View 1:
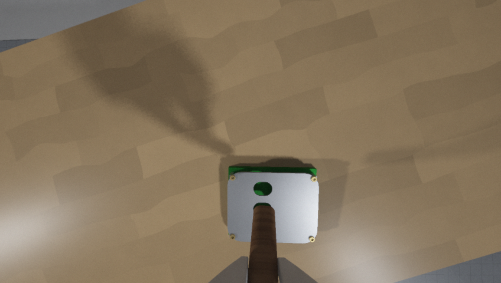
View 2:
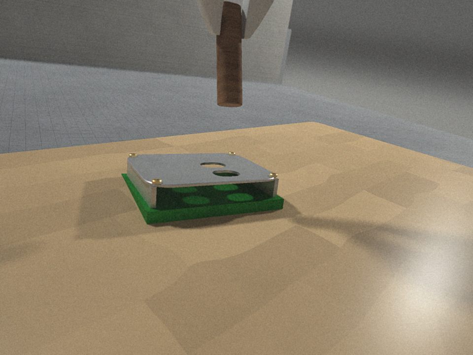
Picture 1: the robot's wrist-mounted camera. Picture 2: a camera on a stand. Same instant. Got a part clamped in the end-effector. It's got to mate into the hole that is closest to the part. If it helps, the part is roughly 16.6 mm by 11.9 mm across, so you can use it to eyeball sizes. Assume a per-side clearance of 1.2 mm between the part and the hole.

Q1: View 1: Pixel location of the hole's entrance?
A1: (262, 188)
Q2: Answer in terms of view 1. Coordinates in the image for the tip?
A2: (264, 211)
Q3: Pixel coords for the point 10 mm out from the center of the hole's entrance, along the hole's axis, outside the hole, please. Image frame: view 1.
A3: (263, 192)
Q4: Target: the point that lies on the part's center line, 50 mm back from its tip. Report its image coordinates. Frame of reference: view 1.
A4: (262, 275)
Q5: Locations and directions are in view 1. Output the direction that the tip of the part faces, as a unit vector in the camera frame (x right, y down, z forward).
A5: [0.08, -0.37, 0.92]
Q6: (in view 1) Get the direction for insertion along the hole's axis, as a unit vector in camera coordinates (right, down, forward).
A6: [0.04, -0.08, 1.00]
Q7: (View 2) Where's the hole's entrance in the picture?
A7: (226, 173)
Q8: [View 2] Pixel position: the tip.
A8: (229, 105)
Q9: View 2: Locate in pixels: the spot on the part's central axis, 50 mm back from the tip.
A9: (228, 26)
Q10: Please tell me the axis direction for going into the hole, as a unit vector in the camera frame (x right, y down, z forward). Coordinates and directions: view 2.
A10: [-0.10, 0.96, 0.28]
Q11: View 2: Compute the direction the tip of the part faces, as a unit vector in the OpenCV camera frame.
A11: [0.01, 1.00, 0.00]
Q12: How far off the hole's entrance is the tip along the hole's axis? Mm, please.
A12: 44 mm
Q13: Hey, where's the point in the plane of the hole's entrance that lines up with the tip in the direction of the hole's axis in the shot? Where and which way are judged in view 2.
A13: (223, 171)
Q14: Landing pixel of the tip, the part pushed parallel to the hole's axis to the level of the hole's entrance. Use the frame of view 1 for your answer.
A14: (262, 192)
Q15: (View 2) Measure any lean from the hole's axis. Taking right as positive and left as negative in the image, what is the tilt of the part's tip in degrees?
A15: 6.1°
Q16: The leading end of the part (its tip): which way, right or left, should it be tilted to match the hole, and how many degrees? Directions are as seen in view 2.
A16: Left, 6.1°
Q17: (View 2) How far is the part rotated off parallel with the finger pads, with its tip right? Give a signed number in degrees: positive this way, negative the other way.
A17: -2.7
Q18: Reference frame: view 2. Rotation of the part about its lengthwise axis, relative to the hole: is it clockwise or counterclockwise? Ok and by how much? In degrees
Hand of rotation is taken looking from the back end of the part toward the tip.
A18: 0.0°
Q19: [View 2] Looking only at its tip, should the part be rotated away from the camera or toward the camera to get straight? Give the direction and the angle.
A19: Away from the camera, 16.3°
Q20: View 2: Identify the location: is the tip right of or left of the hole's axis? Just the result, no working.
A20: Left
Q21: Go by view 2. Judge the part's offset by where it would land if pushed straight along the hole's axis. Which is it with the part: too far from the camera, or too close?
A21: Too far from the camera, 3 mm.
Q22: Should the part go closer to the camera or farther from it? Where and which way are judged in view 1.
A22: Closer
